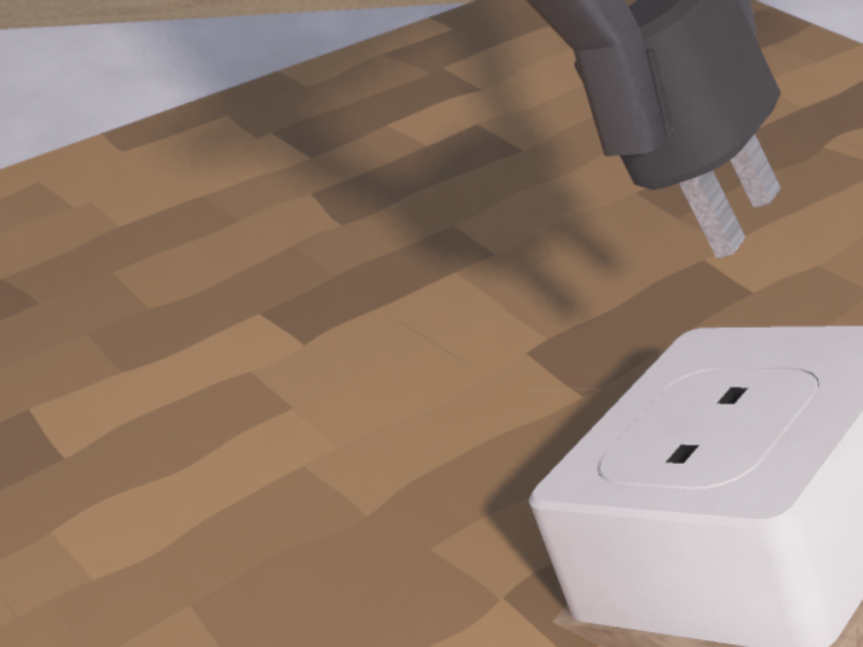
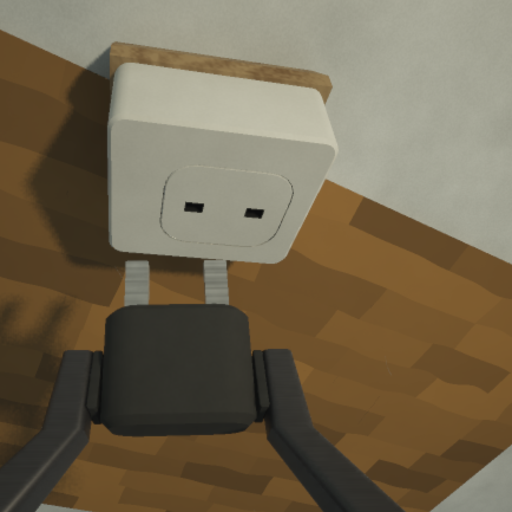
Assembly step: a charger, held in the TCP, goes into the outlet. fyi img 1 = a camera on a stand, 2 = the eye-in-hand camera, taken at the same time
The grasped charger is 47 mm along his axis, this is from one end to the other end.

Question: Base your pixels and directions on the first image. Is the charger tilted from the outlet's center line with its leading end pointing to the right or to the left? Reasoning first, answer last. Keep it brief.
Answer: Leading end at (750, 223)
30 mm back along its center line: (684, 88)
If it were straight, that would be at (709, 81)
The difference has a component of 25.5 px to the left
At about 5.39 px/mm, that's 25.5 / 5.39 = 4.7 mm
Its tail end leans asin(4.7 / 30) = 9° that way, so its leading end points to the right
=> right

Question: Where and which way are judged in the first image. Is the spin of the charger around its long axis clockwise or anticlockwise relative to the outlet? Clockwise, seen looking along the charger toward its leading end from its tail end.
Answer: anticlockwise

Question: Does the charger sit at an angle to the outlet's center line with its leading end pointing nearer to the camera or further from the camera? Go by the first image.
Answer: nearer

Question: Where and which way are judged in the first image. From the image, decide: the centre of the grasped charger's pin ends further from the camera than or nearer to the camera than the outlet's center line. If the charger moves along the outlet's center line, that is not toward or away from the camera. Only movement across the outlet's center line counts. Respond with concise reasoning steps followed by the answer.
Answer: The first image: leading end at (750, 223), outlet at (708, 424)
The second image: leading end at (176, 263), outlet at (224, 210)
Let g be the gap along the axis, d the offset away from the first image's camera, and s the offset to the right in the first image
s ≈ 19.2 mm
In the first image it looks 35.0 mm out along the axis: 0.88 g + 0.47 d - 0.02 s = 35.0
In the second image it looks -15.1 mm across the axis (right is positive): -0.95 d - 0.31 s = -15.1
Solving: g = 35.1 mm, d = 9.6 mm
=> further

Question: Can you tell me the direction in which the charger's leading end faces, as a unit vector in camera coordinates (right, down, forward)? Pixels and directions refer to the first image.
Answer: [0.47, 0.84, 0.26]

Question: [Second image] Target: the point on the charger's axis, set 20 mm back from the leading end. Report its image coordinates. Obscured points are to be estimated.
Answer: (177, 327)

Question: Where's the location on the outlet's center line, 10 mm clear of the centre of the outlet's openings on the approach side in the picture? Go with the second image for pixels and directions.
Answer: (226, 231)

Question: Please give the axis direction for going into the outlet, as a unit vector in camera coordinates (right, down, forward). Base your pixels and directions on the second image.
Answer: [-0.02, -0.84, 0.54]

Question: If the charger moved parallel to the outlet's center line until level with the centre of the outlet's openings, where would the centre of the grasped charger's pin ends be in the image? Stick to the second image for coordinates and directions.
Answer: (175, 181)

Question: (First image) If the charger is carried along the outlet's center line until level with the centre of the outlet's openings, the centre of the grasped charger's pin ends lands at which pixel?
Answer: (794, 376)

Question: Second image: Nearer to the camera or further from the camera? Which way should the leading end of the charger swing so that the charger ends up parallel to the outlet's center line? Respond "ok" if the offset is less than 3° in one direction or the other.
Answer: further

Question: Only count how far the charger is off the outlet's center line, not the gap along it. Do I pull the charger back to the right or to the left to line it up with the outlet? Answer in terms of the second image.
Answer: right

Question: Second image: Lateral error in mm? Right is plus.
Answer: -16.2 mm
